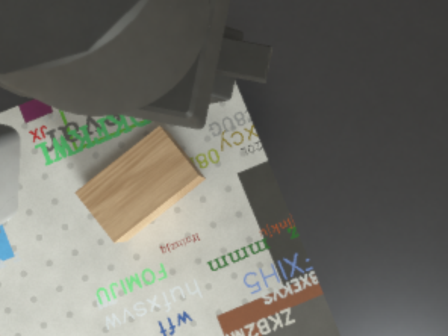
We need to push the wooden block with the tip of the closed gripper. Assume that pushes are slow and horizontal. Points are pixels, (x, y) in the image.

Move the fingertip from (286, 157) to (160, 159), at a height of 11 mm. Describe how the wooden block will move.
It slides, and turns counterclockwise by about 10° (seen from above).
